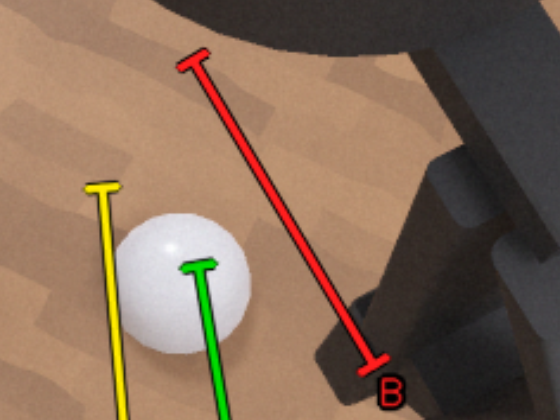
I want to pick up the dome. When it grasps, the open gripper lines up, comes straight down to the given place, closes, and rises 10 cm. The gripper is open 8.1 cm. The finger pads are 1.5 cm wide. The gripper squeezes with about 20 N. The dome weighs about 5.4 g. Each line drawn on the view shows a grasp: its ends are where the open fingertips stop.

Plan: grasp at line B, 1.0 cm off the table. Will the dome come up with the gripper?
No.
